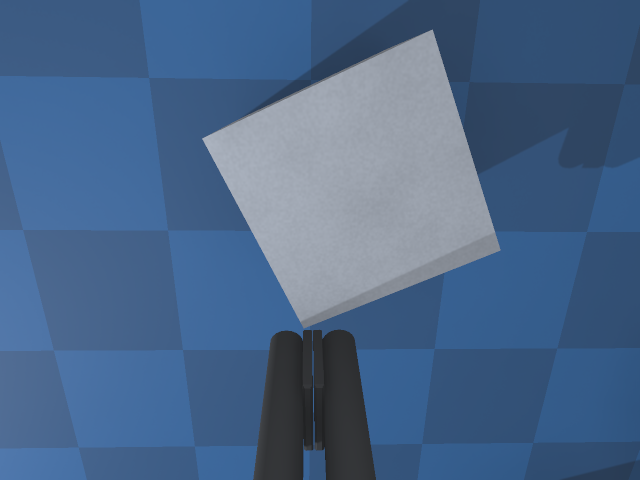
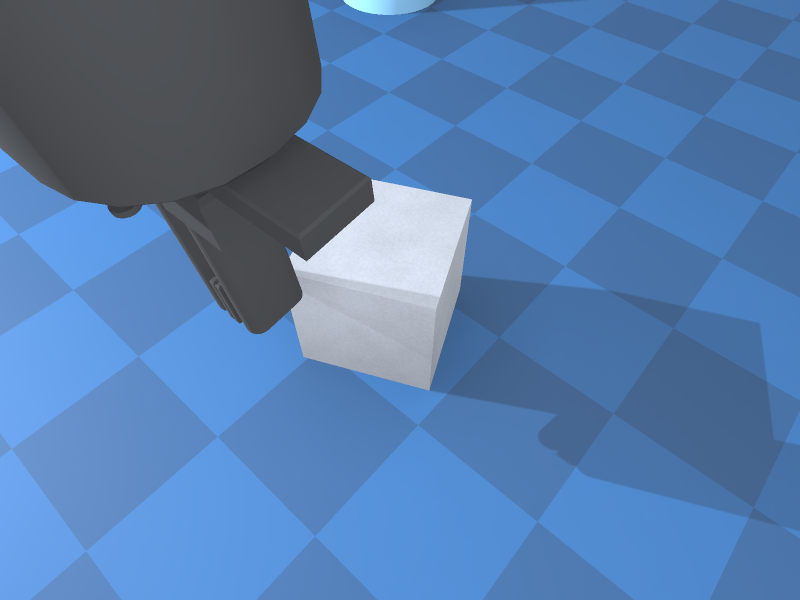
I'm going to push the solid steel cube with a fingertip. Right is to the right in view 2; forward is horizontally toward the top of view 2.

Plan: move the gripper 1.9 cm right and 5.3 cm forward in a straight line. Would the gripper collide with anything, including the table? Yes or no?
Yes
